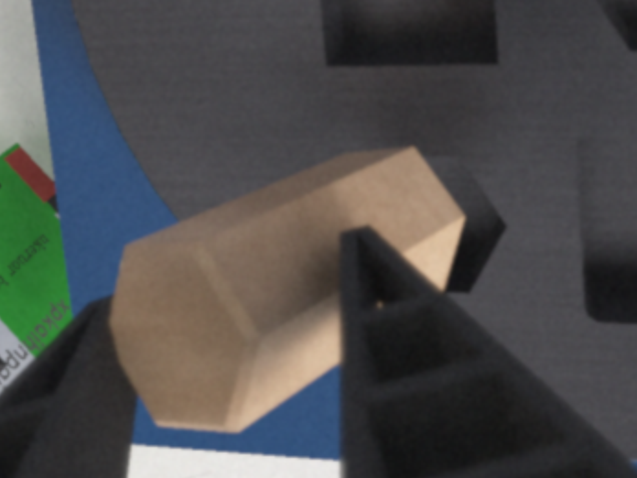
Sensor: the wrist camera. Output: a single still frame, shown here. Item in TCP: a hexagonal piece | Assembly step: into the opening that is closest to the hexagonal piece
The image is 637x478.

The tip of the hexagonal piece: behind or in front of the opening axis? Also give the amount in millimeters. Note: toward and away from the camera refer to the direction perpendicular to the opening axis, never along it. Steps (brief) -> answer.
Leading end at (396, 218), opening at (423, 224)
Gap along the axis ≈ 17.4 mm
Pushed straight in, it lands at (416, 167)
Its miss has a component of 50.4 px toward the viewer
Scale that way ≈ 6.28 px/mm
Offset = 50.4 / 6.28 = 8.0 mm
Answer: 8.0 mm in front
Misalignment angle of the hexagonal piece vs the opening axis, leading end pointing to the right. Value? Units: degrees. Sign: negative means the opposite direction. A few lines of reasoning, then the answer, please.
Leading end at (396, 218)
30 mm back along its center line: (257, 293)
If it were straight, that would be at (349, 337)
The difference has a component of 102.9 px to the left
At about 9.37 px/mm, that's 102.9 / 9.37 = 11.0 mm
Its tail end leans asin(11.0 / 30) = 22° that way, so its leading end points to the right
Answer: 22
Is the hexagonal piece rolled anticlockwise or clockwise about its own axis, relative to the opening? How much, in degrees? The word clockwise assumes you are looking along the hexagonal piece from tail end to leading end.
11 degrees anticlockwise
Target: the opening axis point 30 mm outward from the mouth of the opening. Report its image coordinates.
(387, 330)
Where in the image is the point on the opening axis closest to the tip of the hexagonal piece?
(404, 280)
